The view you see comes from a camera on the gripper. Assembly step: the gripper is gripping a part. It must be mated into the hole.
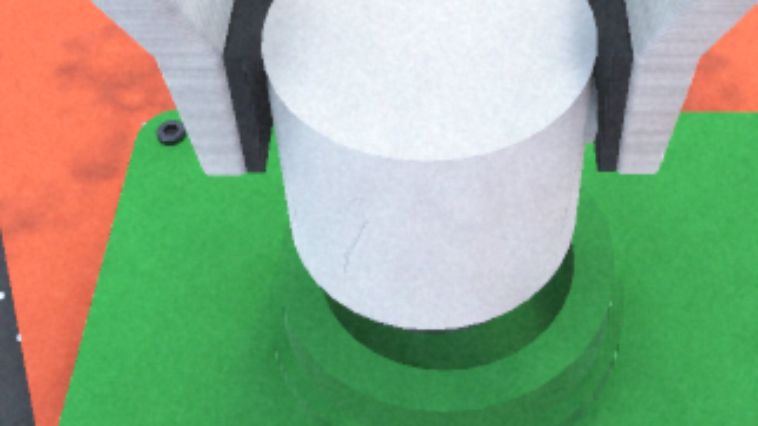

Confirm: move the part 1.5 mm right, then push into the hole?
Yes. It's already straight, so go ahead.
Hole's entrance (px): (446, 254)
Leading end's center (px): (434, 238)
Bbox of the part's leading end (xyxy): [325, 154, 542, 333]
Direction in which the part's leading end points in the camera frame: [-0.01, 0.71, 0.71]
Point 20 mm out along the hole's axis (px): (445, 153)
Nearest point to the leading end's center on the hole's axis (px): (446, 236)
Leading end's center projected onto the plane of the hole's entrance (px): (434, 255)
